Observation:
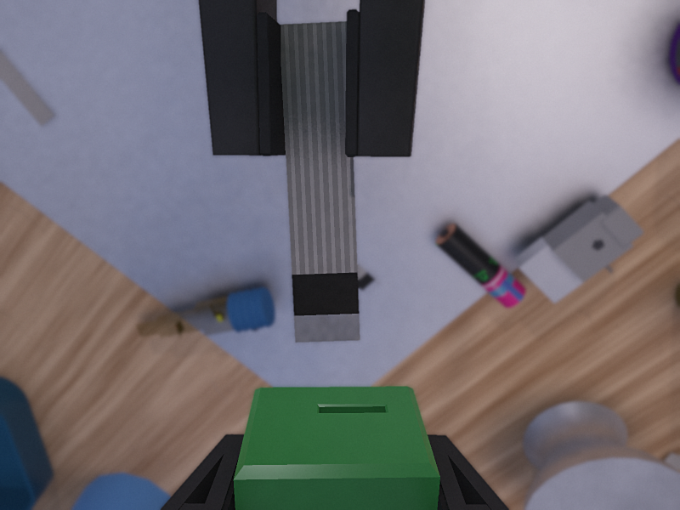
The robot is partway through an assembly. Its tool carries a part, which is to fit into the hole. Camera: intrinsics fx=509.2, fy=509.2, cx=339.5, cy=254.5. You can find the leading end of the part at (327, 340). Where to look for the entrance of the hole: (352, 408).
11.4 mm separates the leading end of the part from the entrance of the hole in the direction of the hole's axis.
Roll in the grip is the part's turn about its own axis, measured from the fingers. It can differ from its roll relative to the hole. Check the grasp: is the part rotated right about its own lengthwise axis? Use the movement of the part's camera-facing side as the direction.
Yes
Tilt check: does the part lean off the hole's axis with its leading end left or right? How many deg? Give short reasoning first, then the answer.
Leading end at (327, 340)
30 mm back along its center line: (318, 131)
If it were straight, that would be at (328, 130)
The difference has a component of 11.3 px left
At about 7.43 px/mm, that's 11.3 / 7.43 = 1.5 mm
Its rear end leans asin(1.5 / 30) = 3° that way, so its leading end points right
Answer: 3° right
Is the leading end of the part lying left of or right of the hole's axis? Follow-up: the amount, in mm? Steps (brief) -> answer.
Leading end at (327, 340), hole at (352, 408)
Gap along the axis ≈ 11.4 mm
Pushed straight in, it lands at (327, 408)
Its miss has a component of 25.0 px left
Scale that way ≈ 6.53 px/mm
Offset = 25.0 / 6.53 = 3.8 mm
Answer: 3.8 mm left
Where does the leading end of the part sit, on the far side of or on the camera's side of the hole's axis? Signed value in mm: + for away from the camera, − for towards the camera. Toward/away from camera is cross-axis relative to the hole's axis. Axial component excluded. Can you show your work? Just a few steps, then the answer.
Leading end at (327, 340), hole at (352, 408)
Gap along the axis ≈ 11.4 mm
Pushed straight in, it lands at (327, 408)
Its miss has a component of 0.0 px away from the camera
Scale that way ≈ 3.81 px/mm
Offset = 0.0 / 3.81 = 0.0 mm
Answer: 0.0
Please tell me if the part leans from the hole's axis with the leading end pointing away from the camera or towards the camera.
Towards
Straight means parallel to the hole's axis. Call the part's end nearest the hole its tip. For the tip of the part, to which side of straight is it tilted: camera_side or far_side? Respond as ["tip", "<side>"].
["tip", "camera_side"]
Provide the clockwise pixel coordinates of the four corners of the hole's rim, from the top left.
(319, 405), (385, 404), (386, 411), (319, 412)
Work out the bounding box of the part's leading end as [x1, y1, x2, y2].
[295, 338, 360, 342]
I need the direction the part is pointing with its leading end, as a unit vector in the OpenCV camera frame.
[0.04, 0.99, 0.11]
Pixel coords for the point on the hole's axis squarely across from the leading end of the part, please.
(353, 340)
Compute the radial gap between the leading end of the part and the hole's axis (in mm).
3.8
